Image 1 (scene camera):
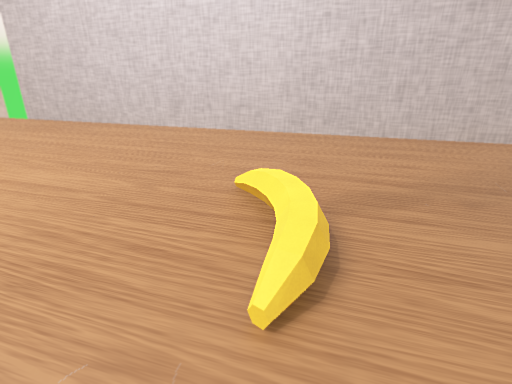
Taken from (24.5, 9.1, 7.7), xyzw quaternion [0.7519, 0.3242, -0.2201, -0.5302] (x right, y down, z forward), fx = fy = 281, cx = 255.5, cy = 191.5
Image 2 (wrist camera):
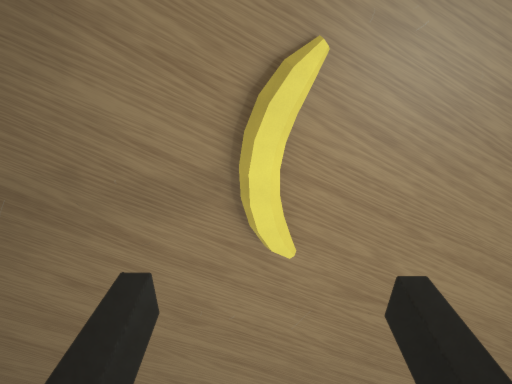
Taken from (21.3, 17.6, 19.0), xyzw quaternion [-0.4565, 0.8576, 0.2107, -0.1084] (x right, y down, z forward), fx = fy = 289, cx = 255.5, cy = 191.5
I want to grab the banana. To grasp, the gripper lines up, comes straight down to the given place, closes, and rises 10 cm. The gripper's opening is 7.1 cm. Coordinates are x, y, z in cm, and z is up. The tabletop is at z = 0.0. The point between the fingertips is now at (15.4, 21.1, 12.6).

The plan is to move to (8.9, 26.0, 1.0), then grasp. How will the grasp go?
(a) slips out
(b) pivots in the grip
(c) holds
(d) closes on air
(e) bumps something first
a

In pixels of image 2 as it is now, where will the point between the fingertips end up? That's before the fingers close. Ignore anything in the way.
(257, 255)

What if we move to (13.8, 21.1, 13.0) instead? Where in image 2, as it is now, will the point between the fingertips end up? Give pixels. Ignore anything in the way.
(301, 337)

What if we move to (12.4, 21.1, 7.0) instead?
(298, 245)

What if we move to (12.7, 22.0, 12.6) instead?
(291, 354)

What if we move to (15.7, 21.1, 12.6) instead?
(268, 290)
